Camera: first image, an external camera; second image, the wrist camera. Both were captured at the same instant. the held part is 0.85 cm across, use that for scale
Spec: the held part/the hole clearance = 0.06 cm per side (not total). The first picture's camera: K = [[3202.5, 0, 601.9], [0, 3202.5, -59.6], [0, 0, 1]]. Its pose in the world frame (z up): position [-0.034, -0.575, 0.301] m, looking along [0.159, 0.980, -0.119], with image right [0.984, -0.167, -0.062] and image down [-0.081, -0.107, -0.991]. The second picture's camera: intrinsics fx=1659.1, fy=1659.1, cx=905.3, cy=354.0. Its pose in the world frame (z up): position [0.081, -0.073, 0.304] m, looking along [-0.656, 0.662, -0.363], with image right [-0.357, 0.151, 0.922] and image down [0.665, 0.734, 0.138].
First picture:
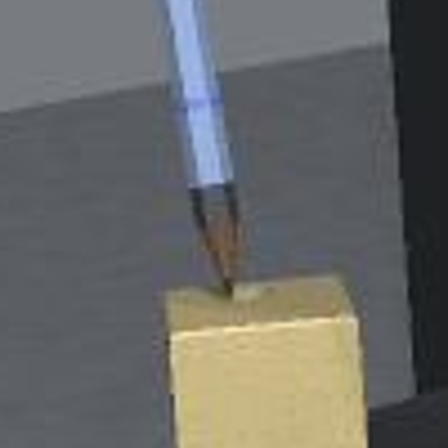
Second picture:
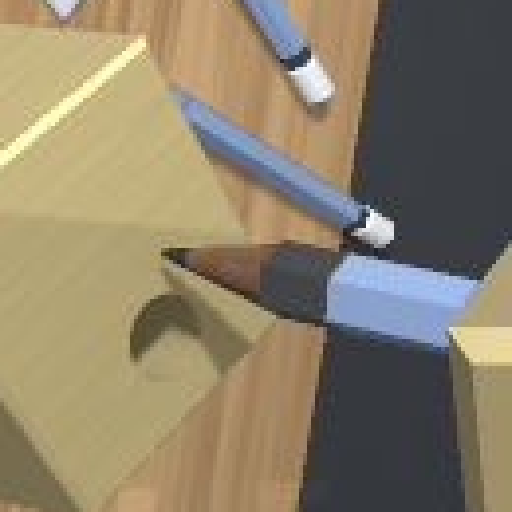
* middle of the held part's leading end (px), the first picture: x=230, y=296
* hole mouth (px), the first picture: x=248, y=293
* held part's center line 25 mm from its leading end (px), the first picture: x=208, y=165
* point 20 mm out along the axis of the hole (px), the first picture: x=241, y=191
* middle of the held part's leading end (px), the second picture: x=164, y=253
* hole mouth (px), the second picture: x=165, y=338
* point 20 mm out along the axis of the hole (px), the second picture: x=312, y=364
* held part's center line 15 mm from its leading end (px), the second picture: x=291, y=280
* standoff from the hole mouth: 2 mm
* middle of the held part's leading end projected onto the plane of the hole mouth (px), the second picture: x=150, y=251
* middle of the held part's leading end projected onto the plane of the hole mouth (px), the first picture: x=231, y=305
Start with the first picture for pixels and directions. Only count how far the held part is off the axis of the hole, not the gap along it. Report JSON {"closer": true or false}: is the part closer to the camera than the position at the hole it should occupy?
{"closer": true}
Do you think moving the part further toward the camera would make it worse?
Yes
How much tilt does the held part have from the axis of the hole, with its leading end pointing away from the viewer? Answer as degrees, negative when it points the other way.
-10
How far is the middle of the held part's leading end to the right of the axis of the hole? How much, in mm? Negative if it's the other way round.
-3
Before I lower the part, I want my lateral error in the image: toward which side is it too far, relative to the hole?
The left.
